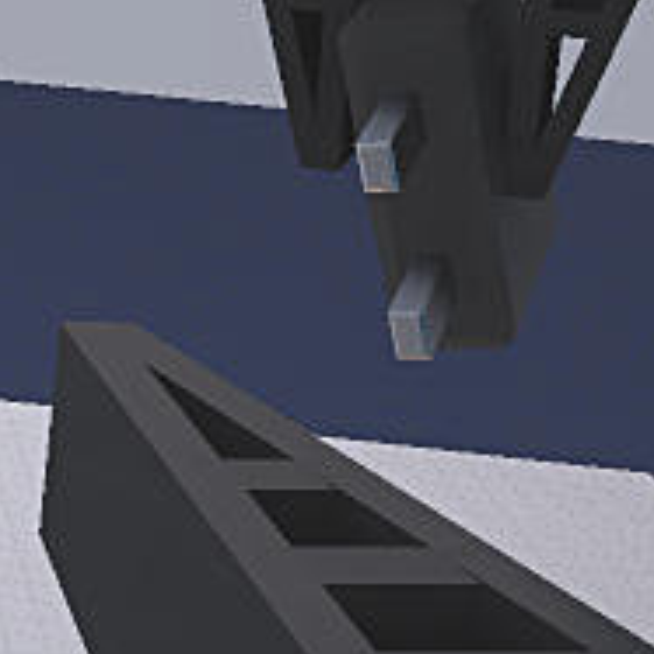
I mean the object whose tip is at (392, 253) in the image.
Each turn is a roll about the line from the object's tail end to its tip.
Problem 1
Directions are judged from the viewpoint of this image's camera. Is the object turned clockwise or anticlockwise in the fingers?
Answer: Anticlockwise
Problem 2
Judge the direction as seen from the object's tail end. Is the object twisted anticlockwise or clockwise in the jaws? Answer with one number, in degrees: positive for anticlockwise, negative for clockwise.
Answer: -14
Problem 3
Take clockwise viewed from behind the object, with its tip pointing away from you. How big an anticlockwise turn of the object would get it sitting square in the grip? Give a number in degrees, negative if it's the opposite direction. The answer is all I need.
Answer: 14
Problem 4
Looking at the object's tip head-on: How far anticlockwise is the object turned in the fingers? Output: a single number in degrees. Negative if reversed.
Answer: 14
